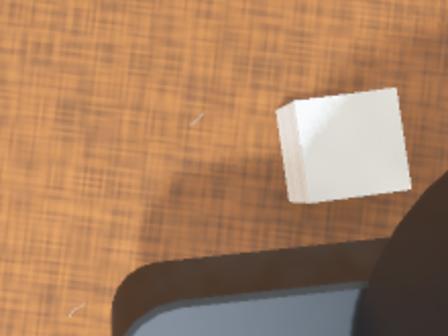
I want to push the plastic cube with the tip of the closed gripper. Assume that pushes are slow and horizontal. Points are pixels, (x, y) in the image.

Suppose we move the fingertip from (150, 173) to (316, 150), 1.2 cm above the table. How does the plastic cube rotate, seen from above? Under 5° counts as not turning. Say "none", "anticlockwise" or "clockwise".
none
